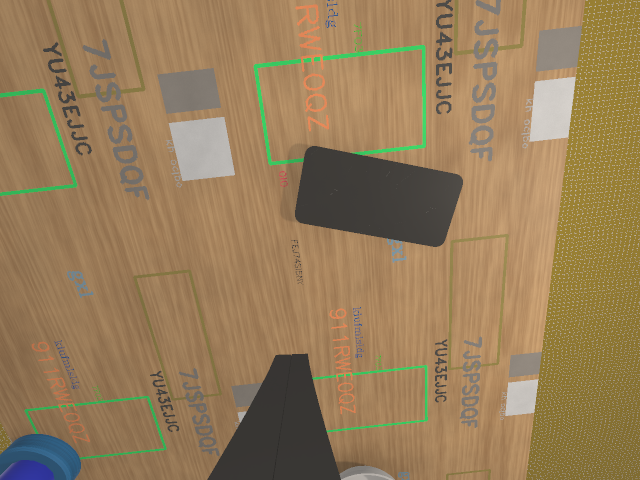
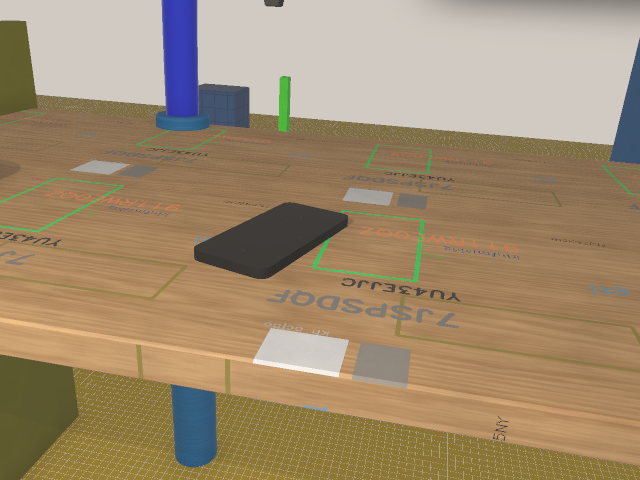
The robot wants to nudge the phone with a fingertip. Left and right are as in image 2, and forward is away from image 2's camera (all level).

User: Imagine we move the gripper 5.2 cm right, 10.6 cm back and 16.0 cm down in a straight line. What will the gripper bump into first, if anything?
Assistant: Nothing
